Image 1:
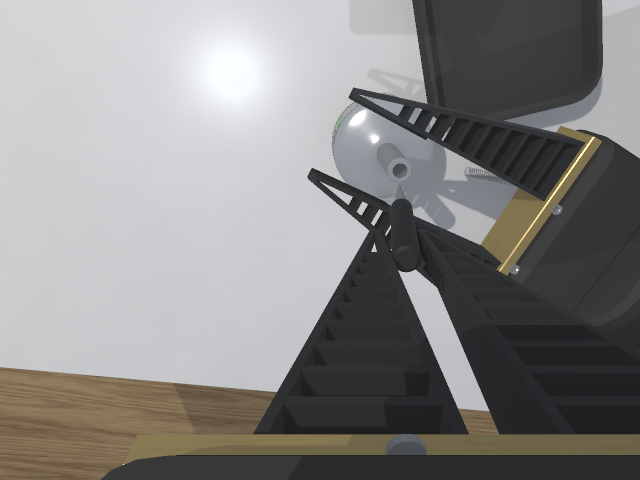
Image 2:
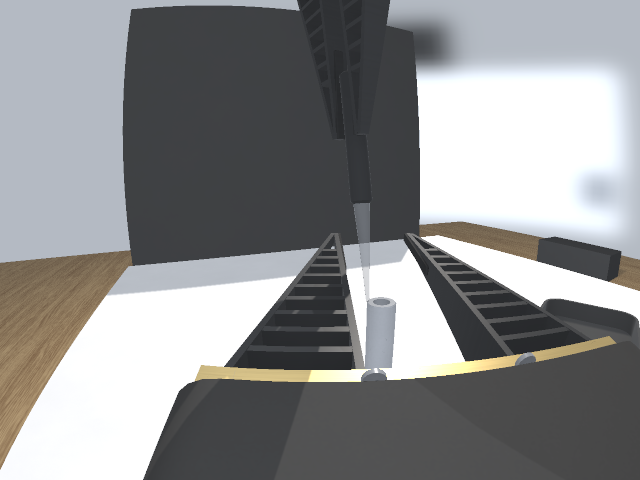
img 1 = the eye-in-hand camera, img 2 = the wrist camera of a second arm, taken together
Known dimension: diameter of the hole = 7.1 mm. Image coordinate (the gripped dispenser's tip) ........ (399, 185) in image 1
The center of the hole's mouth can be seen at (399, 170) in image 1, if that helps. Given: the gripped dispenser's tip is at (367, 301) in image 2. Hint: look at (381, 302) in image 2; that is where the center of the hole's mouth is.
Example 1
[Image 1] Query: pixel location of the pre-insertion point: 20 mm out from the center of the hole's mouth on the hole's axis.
(408, 181)
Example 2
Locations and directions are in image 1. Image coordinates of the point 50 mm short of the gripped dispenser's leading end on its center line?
(402, 217)
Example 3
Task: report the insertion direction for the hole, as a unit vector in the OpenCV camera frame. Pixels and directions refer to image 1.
[-0.02, -0.37, 0.93]
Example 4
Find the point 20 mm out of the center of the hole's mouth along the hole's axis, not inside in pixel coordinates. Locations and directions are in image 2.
(383, 254)
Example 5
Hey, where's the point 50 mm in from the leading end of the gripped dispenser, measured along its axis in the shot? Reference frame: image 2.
(359, 173)
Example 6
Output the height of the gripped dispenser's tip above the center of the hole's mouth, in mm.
1.8 mm
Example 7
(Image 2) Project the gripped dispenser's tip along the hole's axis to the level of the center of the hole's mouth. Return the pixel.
(367, 305)
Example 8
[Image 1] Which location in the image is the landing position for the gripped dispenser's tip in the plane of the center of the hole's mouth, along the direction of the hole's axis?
(398, 184)
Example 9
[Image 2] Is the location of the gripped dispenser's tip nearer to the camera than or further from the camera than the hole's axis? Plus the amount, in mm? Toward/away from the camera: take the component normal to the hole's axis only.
nearer, 3.9 mm
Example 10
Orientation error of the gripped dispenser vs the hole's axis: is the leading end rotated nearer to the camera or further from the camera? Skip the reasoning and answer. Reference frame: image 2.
nearer
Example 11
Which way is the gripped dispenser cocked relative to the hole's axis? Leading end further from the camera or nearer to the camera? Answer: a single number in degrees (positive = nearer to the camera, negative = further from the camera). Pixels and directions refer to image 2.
+8.1
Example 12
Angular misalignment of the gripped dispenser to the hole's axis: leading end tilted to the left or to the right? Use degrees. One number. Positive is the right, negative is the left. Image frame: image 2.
+4.2
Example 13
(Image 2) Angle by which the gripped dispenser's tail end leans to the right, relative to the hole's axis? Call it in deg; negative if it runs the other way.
-4.2
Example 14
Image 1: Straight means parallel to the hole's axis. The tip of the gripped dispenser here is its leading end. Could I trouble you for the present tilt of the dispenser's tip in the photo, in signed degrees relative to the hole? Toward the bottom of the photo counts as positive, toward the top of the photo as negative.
+1.6°
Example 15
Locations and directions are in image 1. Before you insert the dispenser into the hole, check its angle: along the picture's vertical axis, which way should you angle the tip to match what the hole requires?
Up
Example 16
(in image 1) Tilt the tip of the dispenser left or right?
Left
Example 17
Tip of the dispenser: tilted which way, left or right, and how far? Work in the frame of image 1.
9.0° to the right
